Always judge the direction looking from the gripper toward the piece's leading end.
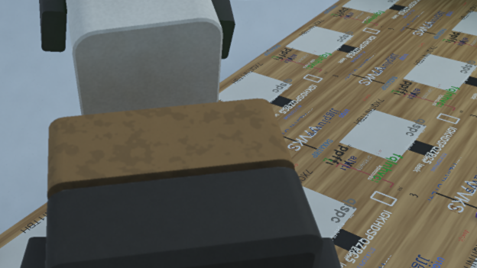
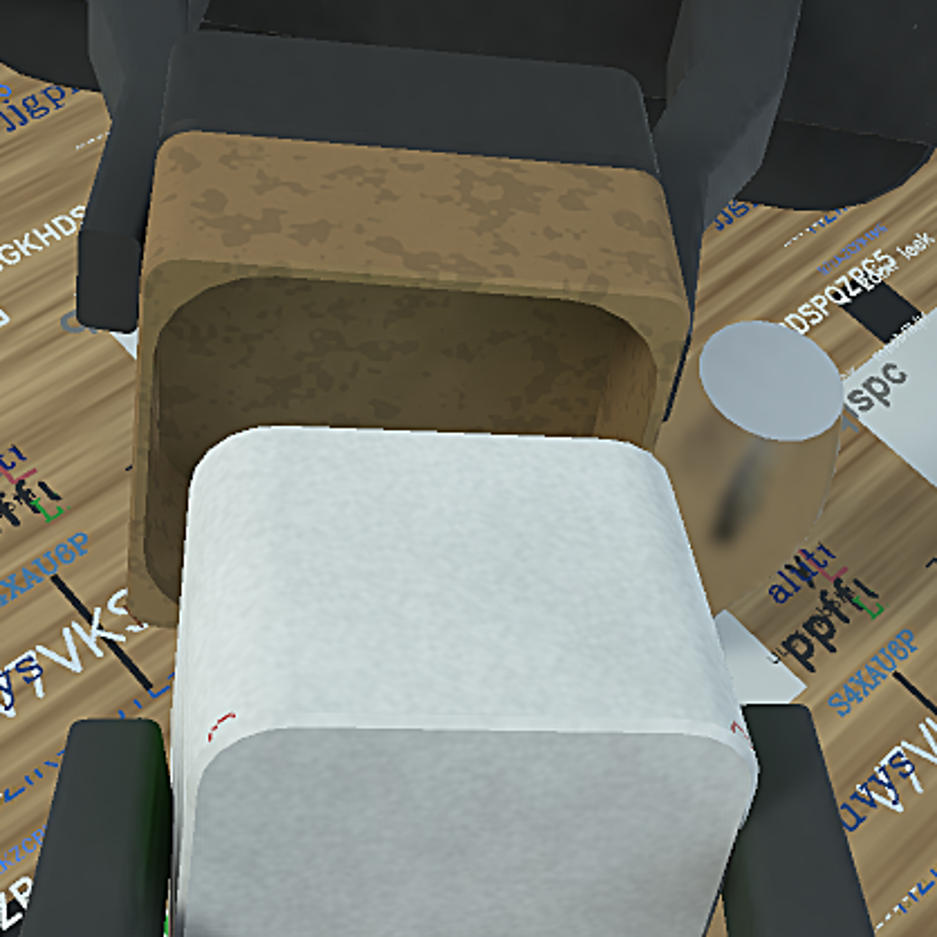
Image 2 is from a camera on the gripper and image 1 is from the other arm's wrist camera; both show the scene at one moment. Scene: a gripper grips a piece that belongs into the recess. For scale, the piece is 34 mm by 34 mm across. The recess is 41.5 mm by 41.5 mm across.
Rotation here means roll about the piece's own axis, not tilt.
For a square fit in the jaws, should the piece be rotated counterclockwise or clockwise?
counterclockwise
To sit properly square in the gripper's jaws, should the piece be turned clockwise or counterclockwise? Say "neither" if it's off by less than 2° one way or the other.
counterclockwise
